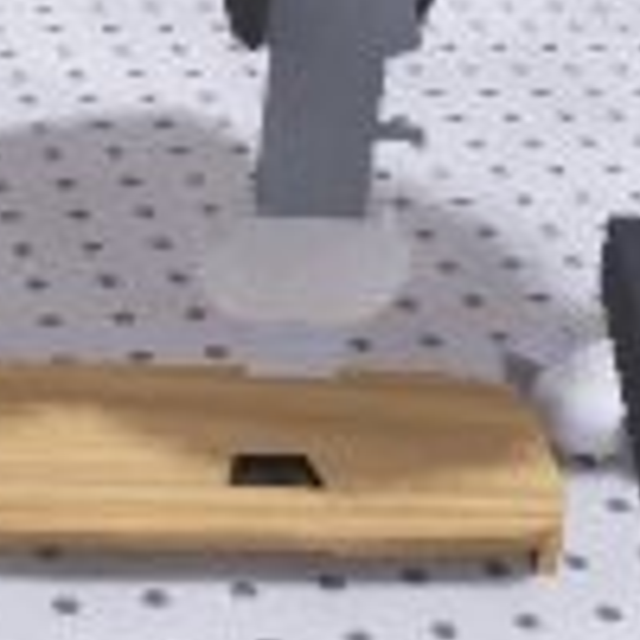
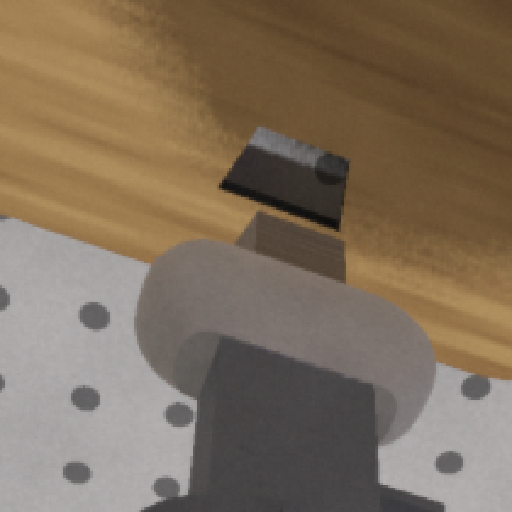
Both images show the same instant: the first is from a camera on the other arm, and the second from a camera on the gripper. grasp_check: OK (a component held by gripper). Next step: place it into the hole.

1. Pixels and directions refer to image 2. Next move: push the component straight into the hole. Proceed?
Yes. It's lined up and straight, so guide it straight in.
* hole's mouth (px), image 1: [273, 471]
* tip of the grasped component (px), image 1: [287, 366]
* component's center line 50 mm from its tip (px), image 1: [332, 21]
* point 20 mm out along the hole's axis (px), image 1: [290, 347]
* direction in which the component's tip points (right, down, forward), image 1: [-0.08, 0.85, 0.52]
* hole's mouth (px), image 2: [291, 177]
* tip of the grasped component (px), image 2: [290, 253]
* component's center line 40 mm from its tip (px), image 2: [282, 507]
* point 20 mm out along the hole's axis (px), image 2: [288, 270]
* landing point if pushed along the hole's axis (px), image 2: [292, 175]
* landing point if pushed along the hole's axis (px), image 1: [273, 470]
